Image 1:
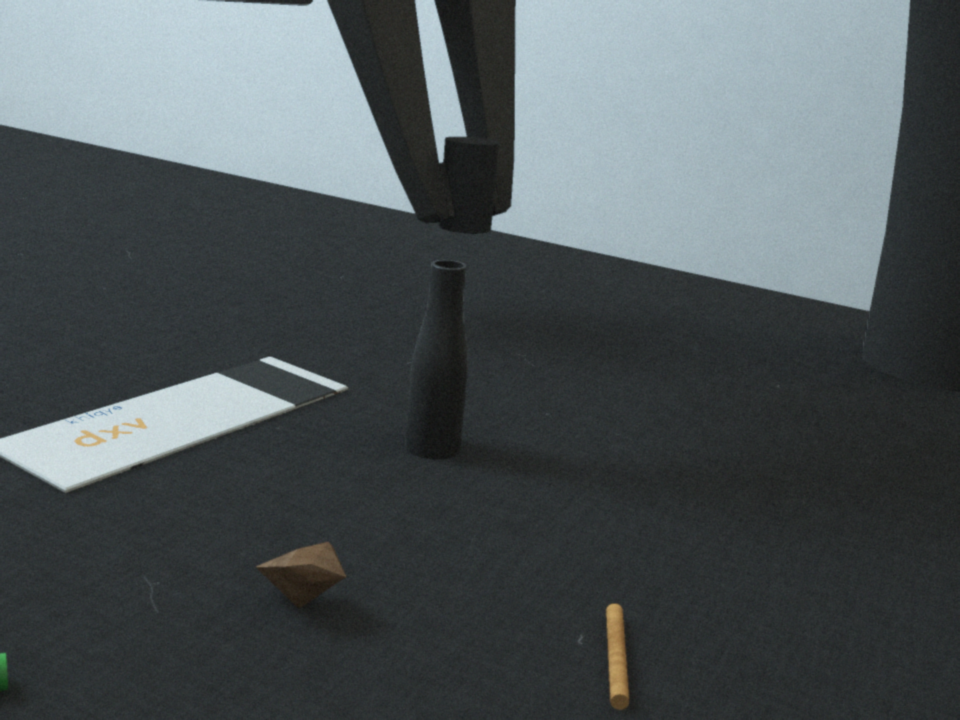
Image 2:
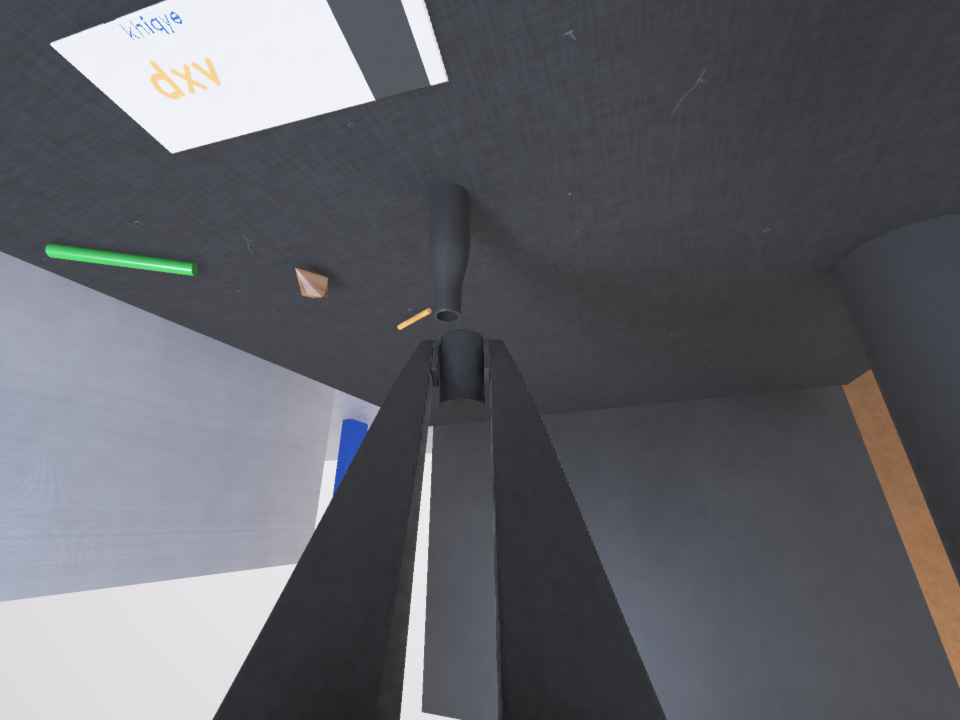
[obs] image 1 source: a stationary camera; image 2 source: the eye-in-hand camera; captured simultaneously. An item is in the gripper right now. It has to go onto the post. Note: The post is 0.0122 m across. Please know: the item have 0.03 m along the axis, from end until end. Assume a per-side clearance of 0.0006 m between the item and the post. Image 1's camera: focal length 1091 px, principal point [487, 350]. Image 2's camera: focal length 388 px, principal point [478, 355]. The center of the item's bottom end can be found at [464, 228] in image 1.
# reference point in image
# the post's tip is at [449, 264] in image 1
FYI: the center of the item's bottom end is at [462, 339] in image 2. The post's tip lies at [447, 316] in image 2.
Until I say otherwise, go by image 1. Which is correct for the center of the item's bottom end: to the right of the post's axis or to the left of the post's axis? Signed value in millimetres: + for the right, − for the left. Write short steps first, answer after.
Leading end at [464, 228], post at [449, 264]
Gap along the axis ≈ 11.9 mm
Pushed straight on, it lands at [461, 261]
Its miss has a component of 12.2 px to the right
Scale that way ≈ 2.89 px/mm
Offset = 12.2 / 2.89 = 4.2 mm
=> 4.2
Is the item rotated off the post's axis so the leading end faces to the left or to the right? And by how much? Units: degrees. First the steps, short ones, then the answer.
Leading end at [464, 228]
30 mm back along its center line: [472, 140]
If it were straight, that would be at [473, 140]
The difference has a component of 1.0 px to the left
At about 2.98 px/mm, that's 1.0 / 2.98 = 0.3 mm
Its tail end leans asin(0.3 / 30) = 1° that way, so its leading end points to the right
=> right, 1 degree
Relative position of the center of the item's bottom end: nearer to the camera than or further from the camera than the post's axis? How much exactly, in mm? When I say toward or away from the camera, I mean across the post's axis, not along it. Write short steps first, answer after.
Image 1: leading end at [464, 228], post at [449, 264]
Image 2: leading end at [462, 339], post at [447, 316]
Let g be the gap along the axis, d the offset away from image 1's camera, and s the offset to the right in image 1
s ≈ 4.2 mm
In image 1 it looks 12.9 mm out along the axis: 0.97 g + 0.26 d = 12.9
In image 2 it looks 9.5 mm out along the axis: 0.88 g - 0.39 d + 0.28 s = 9.5
Solving: g = 11.9 mm, d = 5.4 mm
=> further, 5.4 mm
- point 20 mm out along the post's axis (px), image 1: [454, 207]
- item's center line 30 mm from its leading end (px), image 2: [462, 406]
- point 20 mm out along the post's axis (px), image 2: [446, 357]
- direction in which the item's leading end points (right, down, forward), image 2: [-0.02, -0.91, 0.42]
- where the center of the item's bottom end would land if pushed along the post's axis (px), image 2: [462, 315]
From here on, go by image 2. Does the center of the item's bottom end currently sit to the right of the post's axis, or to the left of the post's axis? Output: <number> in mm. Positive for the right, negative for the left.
6.7
